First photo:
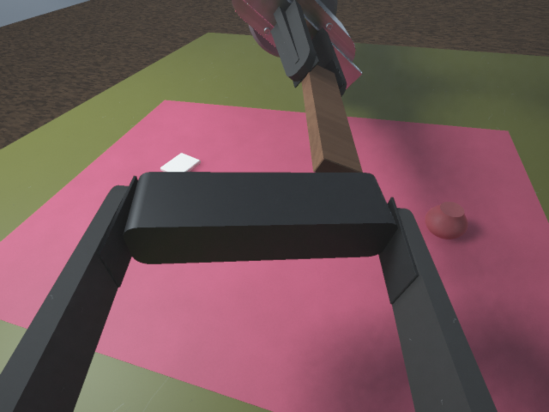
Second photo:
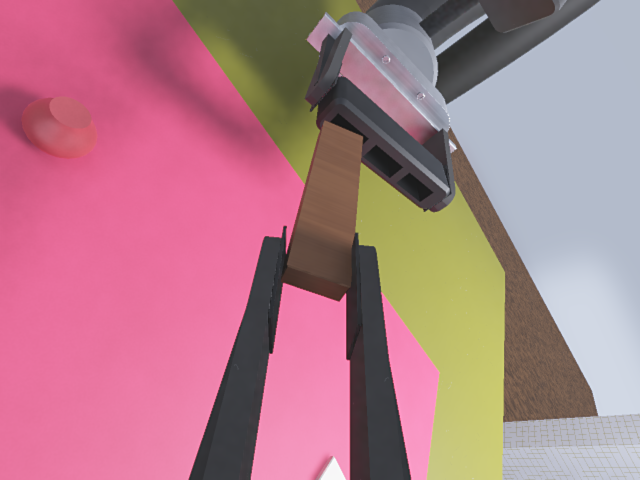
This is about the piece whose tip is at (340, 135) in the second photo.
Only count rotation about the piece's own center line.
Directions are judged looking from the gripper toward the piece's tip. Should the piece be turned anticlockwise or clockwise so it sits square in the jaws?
anticlockwise
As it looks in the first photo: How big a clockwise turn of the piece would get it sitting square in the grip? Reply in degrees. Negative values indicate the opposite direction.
16
